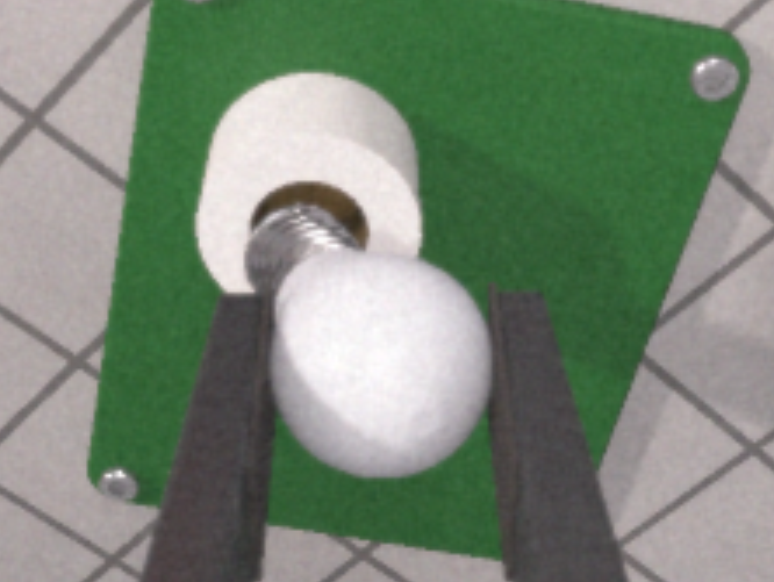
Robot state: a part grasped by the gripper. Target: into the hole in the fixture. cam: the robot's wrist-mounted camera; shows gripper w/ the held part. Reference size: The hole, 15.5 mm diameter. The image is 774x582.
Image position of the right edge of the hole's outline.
(369, 237)
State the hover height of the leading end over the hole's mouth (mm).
3.6 mm
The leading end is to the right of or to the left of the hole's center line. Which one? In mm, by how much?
Left, 1.7 mm
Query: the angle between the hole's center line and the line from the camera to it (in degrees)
32.5 degrees
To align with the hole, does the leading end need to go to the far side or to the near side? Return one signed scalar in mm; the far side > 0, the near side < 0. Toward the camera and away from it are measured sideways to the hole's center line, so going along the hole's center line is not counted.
-0.8
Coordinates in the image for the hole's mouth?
(309, 232)
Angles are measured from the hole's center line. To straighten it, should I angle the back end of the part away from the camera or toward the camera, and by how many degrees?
Away from the camera, 8.6 degrees
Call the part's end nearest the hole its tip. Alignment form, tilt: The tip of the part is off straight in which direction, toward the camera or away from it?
The tip is off straight by 8.6° away from the camera.
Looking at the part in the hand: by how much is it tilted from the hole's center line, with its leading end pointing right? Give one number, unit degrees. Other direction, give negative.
-21.0
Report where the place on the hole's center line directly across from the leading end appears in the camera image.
(307, 248)
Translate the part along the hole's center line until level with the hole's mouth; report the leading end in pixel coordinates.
(295, 236)
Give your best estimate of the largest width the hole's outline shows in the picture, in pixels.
121 px
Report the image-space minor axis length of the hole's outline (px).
101 px
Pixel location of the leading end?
(293, 252)
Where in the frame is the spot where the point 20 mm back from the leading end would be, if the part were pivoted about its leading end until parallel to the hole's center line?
(285, 347)
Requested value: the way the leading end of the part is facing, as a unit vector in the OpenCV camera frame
[-0.36, -0.39, 0.84]
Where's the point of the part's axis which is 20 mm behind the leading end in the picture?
(350, 324)
